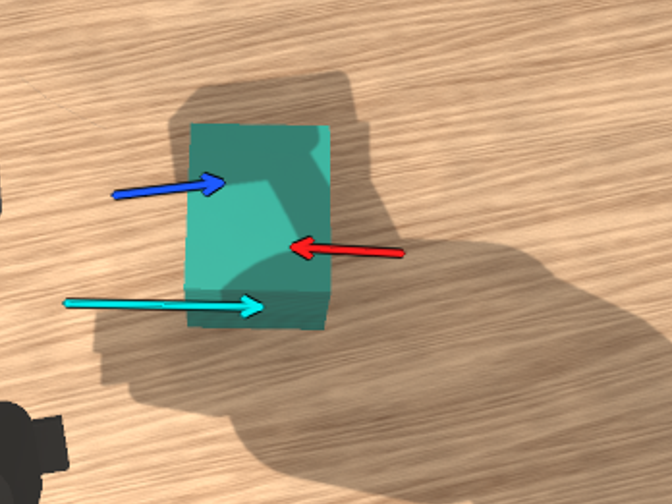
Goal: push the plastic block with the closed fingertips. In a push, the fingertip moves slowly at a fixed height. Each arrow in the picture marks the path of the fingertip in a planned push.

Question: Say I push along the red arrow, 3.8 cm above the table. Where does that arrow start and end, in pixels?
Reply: From (401, 253) to (294, 247)

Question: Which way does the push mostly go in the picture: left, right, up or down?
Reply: left

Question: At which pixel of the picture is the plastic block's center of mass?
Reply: (257, 227)

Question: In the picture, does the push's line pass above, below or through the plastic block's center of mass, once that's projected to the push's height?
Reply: Below it

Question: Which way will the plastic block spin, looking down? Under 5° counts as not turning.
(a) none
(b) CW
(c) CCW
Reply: b
